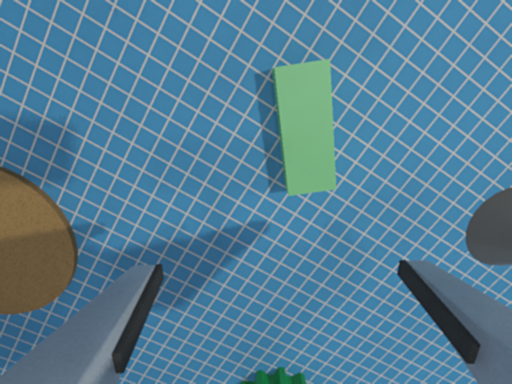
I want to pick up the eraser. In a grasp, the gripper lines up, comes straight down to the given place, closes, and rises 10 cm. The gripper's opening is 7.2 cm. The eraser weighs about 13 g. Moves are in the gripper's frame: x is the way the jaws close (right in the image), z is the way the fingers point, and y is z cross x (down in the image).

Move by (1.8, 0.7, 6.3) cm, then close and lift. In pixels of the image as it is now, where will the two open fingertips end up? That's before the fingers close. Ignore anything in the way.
(232, 208) and (371, 207)

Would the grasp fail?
Yes.
